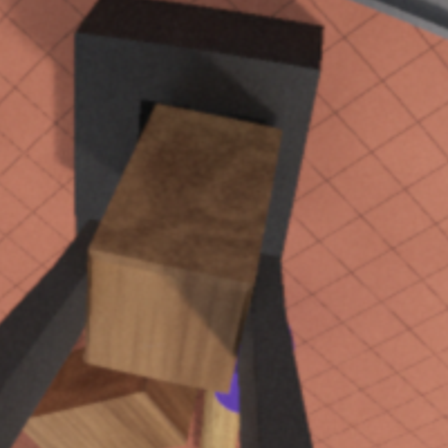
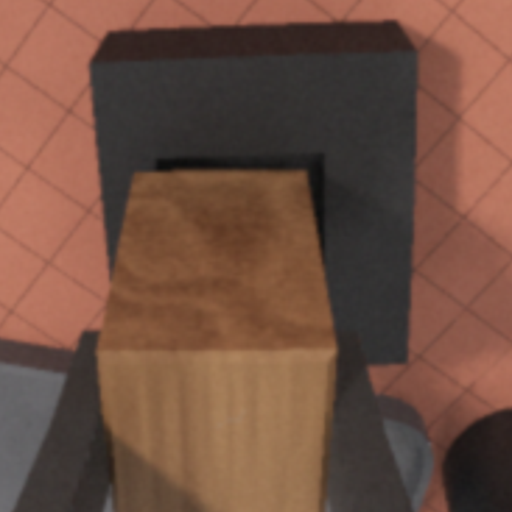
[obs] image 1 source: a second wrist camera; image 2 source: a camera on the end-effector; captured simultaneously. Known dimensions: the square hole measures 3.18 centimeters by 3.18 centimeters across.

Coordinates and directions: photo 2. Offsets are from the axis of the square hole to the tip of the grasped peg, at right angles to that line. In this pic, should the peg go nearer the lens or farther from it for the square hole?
Nearer

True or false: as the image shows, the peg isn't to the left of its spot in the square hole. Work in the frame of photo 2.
False

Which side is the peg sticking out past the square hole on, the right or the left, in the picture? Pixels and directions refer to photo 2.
left

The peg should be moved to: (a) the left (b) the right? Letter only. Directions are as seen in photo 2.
b

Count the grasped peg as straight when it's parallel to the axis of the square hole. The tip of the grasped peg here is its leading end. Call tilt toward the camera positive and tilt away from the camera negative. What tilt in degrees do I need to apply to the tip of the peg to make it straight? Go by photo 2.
-2°

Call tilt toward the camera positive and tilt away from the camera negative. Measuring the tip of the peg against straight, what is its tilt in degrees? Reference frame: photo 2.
+2°

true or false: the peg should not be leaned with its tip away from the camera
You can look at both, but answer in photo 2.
false

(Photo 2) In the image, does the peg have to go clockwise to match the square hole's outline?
No.
